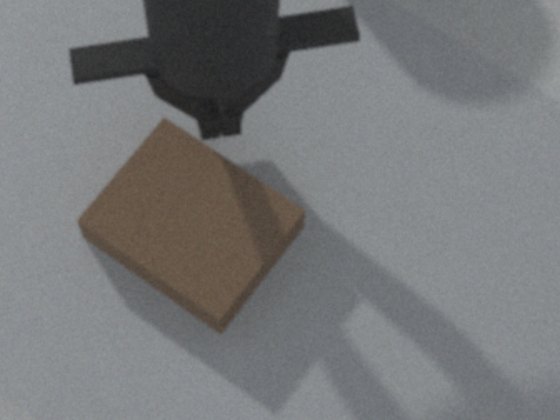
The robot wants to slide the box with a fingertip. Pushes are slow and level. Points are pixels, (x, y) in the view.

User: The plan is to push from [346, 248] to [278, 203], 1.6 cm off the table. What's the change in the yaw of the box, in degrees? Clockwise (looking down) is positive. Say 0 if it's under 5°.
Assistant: -17
